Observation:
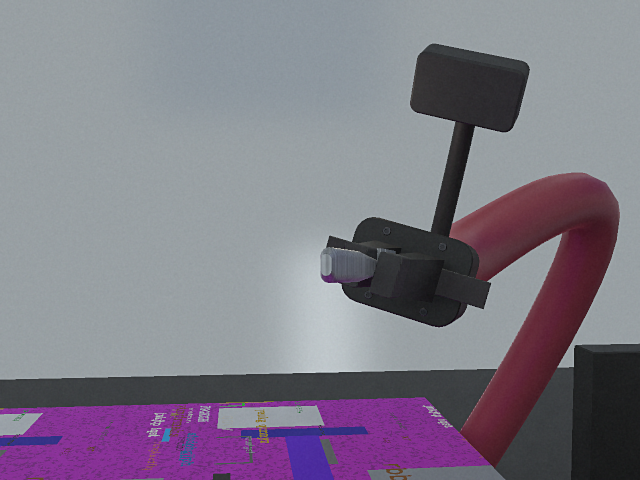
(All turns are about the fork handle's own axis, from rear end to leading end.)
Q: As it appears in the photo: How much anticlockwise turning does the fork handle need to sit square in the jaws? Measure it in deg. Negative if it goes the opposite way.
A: -16
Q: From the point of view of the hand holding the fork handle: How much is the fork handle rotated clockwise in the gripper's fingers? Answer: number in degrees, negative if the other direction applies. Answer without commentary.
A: 16
